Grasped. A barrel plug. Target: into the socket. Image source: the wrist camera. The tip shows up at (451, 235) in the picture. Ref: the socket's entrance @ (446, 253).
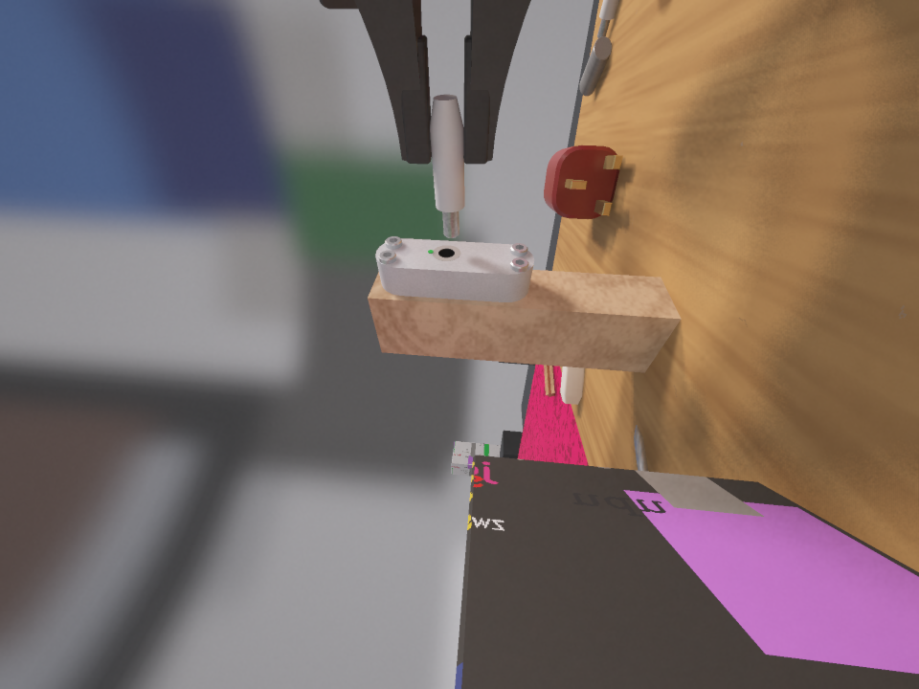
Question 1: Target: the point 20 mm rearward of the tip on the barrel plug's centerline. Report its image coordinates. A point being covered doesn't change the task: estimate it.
(448, 177)
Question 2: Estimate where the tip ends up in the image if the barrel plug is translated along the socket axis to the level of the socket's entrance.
(452, 251)
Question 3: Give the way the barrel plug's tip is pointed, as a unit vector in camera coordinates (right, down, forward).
[0.03, 0.66, 0.75]
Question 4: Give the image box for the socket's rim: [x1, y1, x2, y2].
[438, 248, 454, 257]
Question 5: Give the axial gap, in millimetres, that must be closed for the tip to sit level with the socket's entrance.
6 mm
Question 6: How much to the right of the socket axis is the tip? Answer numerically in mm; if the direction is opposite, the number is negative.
2
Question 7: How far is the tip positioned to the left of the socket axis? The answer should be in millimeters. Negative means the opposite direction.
-2
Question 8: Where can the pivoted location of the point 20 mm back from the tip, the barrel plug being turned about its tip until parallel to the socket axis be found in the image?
(450, 177)
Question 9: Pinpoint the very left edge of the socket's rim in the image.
(438, 253)
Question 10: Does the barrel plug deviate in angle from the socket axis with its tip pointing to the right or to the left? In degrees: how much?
2 deg right
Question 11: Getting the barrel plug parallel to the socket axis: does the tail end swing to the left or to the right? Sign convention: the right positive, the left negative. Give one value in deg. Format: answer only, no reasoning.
2
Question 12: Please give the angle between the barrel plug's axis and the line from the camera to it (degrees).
59
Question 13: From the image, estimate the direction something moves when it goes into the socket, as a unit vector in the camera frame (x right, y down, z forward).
[0.00, 0.67, 0.74]
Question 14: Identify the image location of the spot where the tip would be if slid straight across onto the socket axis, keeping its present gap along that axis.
(446, 237)
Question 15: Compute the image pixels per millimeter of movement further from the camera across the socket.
1.5
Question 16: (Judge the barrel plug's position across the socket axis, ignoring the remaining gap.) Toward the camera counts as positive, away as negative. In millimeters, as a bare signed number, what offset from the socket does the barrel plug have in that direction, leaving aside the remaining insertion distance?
-1
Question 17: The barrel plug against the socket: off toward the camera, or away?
away
